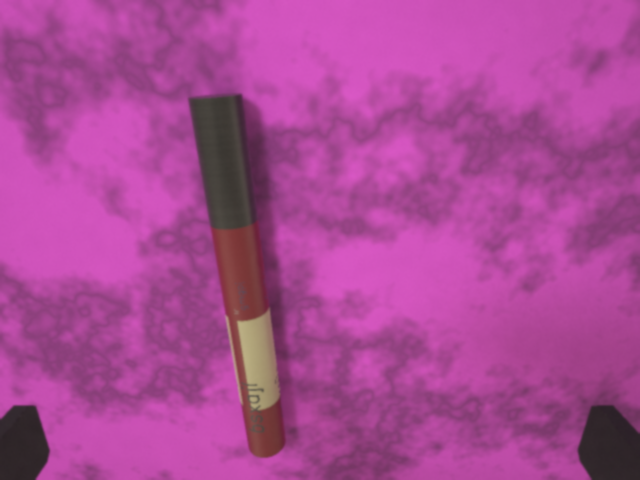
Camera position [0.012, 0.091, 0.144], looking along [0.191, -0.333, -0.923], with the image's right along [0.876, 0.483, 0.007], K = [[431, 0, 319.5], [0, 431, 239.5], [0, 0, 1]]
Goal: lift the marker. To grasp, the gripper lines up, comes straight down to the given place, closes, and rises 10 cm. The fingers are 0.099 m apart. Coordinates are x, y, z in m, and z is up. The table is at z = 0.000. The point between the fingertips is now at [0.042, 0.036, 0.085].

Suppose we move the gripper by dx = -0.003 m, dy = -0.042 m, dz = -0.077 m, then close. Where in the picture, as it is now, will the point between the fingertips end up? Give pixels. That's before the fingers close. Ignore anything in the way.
[255, 339]

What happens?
It's held firmly, and lifts cleanly.
